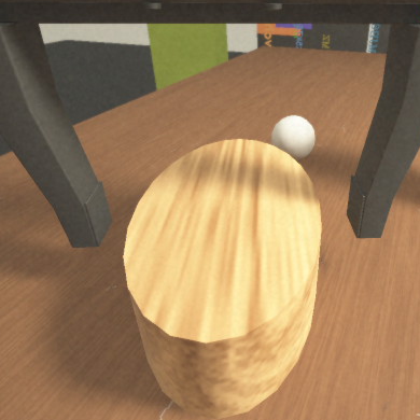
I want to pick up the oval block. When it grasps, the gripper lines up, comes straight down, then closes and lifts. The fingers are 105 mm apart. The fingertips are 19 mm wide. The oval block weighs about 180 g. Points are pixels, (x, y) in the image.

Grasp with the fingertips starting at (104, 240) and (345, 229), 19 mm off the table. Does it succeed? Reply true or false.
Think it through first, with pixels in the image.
Way in: clear.
The fingers overlap it by 16 mm from their tips.
Width at the pads: 74 mm
Once gripped, the pads press on it head-on.
Weight: about 180 g
Center of mass: (231, 237), 1 mm horizontally from the middle of where it's gripped
The pads can hold that.
Answer: true
